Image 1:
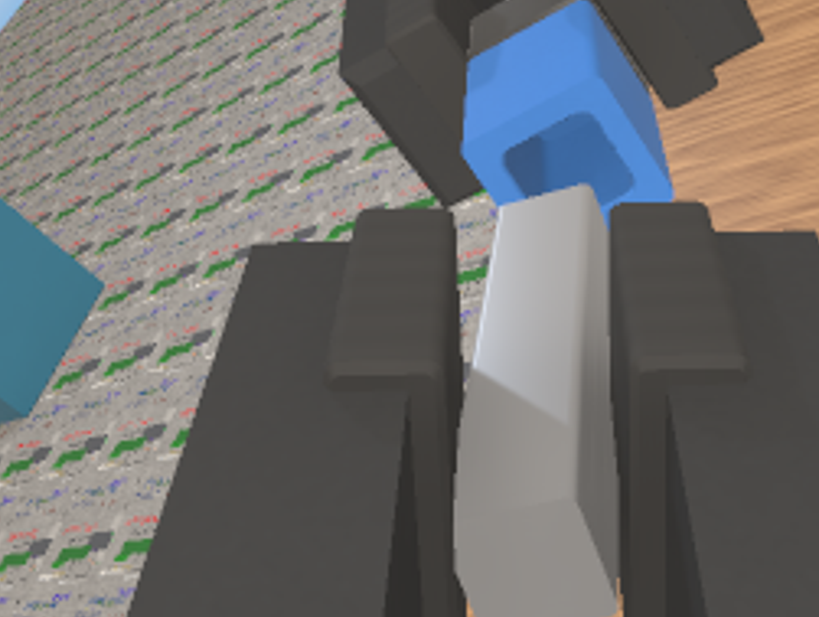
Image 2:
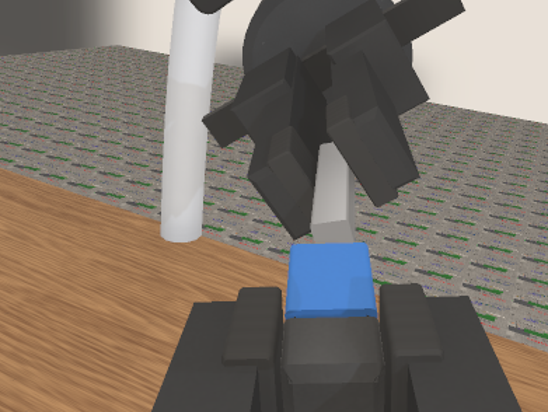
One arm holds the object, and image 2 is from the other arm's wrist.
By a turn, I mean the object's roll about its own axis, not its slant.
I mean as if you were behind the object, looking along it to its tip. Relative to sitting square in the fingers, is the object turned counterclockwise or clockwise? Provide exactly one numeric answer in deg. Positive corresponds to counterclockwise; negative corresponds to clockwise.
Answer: +18
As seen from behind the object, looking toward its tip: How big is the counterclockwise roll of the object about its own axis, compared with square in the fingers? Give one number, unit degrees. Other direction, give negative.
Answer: +18
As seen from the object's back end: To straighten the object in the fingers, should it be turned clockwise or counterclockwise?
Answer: clockwise
